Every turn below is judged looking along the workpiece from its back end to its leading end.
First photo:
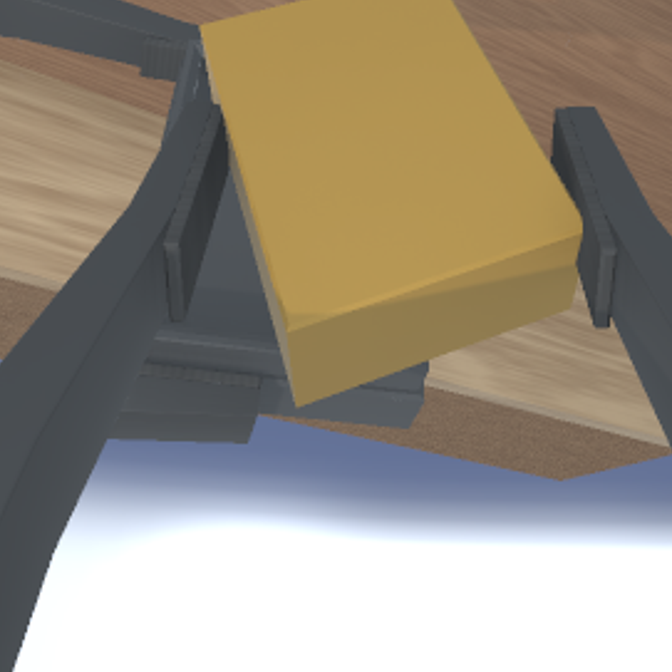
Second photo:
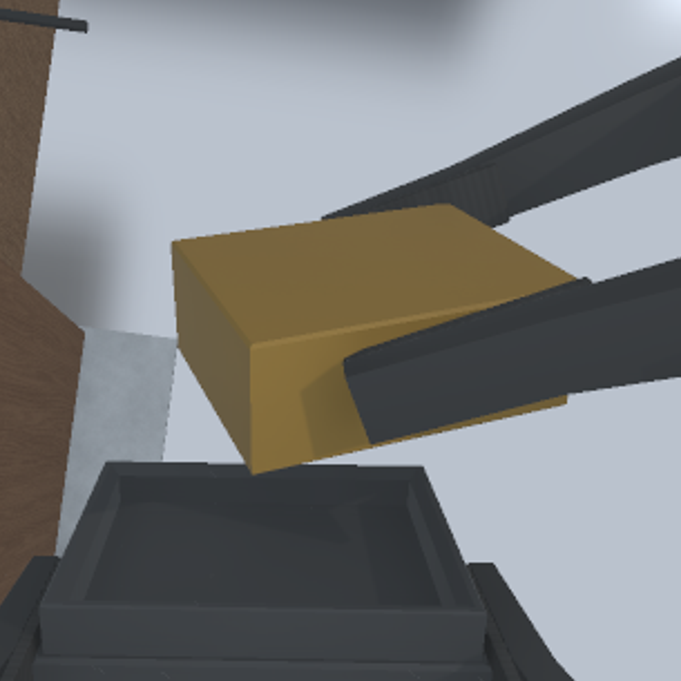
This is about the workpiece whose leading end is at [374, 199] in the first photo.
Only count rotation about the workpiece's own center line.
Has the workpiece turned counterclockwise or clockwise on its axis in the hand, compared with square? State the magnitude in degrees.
Counterclockwise, 20 deg

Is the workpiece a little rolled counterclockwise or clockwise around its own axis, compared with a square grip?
Counterclockwise
